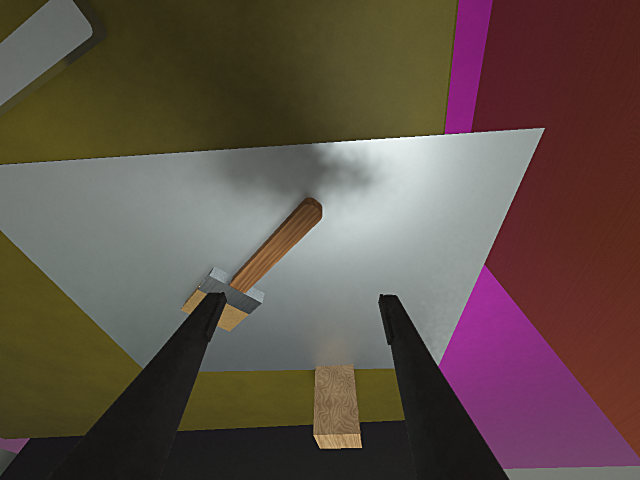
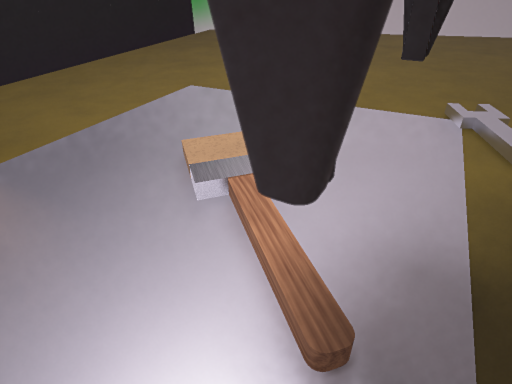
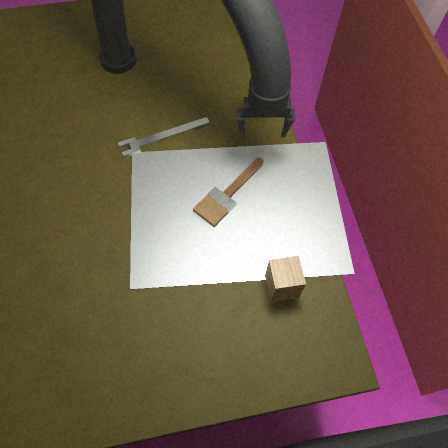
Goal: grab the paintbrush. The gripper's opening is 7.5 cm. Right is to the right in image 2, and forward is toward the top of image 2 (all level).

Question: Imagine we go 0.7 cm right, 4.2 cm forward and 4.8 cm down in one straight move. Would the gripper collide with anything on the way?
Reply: No
